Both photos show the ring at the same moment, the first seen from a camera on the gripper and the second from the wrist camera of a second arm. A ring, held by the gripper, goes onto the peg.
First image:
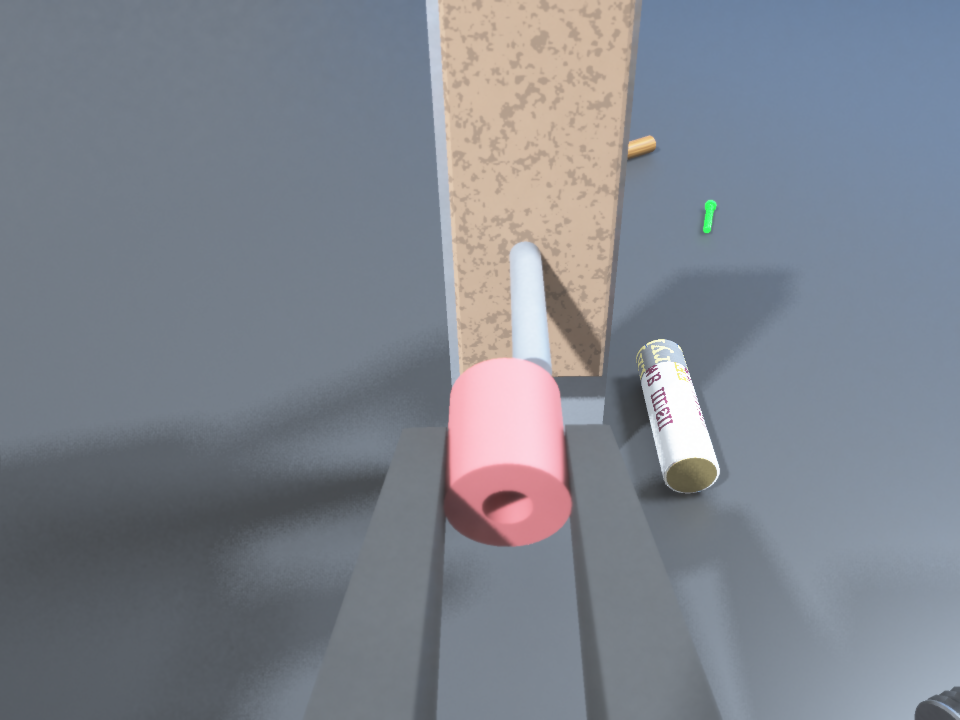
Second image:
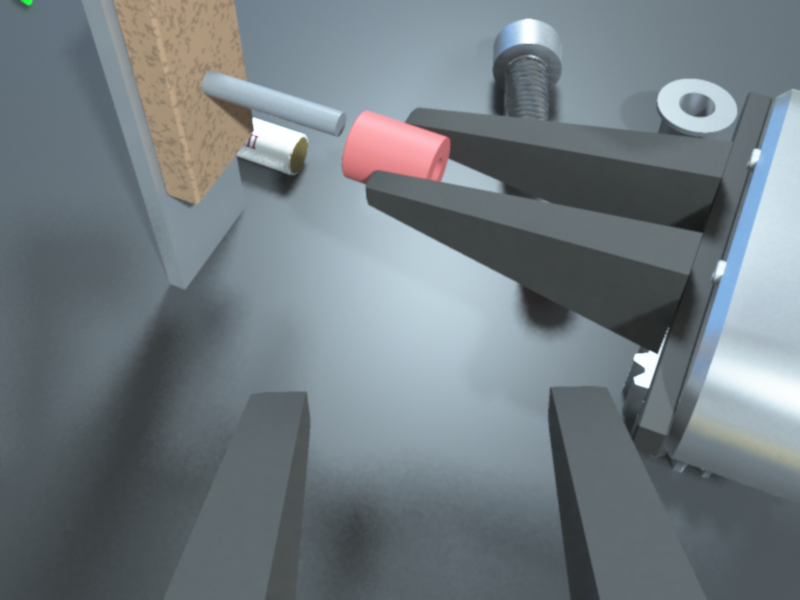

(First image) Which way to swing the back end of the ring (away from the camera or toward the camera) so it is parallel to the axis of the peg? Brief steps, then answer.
If it were straight, the ring would be seen about 41° from end-on
It's seen about 42° from end-on
Its back end leans 42 - 41 = 1° away from the camera, so its leading end points toward the camera
=> toward
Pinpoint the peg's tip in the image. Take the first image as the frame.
[532, 372]
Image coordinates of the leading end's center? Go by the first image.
[505, 399]
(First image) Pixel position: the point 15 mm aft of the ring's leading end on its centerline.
[506, 471]
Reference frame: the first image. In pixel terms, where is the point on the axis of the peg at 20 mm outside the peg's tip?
[538, 461]
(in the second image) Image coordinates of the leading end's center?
[356, 144]
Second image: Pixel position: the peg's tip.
[340, 124]
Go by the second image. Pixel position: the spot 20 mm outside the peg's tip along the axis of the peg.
[414, 148]
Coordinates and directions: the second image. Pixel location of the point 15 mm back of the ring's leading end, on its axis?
[412, 163]
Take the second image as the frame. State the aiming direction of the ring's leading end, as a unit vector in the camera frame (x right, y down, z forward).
[-0.91, -0.34, 0.21]
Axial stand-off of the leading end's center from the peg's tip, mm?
6.4 mm
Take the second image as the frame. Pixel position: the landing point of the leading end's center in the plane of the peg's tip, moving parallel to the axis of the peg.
[332, 136]
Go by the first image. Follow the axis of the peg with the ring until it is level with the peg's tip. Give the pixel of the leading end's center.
[504, 373]
